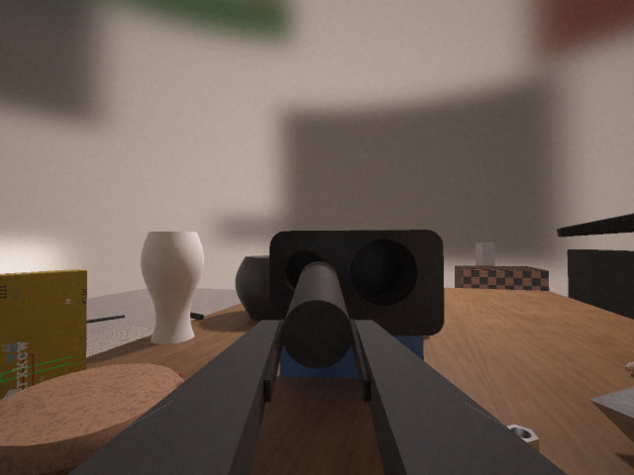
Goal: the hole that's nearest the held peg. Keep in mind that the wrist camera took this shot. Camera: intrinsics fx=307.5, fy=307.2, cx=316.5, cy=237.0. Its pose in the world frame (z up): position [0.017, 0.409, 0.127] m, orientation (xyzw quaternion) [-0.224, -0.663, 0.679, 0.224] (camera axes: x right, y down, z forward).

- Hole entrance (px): [305, 272]
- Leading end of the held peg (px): [318, 280]
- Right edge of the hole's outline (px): [324, 272]
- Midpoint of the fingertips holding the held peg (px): [317, 326]
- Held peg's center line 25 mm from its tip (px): [318, 289]
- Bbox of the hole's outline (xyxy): [285, 253, 324, 292]
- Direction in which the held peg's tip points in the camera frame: [0.01, -0.07, 1.00]
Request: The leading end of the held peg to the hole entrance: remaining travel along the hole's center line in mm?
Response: Hard to tell when looking along the axis: probably 0 to 15 mm. A side view would settle it.
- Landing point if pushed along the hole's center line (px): [318, 279]
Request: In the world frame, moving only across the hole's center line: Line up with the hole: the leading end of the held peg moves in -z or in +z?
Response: +z
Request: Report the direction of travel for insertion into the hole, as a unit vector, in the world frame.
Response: [-0.63, -0.77, 0.00]
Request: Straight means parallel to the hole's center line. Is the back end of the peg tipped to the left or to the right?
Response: right
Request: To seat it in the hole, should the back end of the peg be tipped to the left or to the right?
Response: left
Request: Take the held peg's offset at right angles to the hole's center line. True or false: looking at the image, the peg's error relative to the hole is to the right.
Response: True
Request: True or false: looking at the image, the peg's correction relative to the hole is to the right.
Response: False
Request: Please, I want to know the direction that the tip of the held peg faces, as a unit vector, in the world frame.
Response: [-0.61, -0.79, 0.09]
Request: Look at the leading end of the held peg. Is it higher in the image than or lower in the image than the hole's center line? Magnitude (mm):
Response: 4.1 mm lower
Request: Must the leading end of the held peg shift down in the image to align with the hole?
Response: No
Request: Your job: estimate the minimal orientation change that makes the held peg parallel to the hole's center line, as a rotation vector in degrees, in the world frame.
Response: [4, -3, -2]
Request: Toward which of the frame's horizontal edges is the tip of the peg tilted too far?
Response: Toward the top edge
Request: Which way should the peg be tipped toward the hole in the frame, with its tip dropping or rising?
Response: dropping
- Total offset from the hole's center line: 9.4 mm
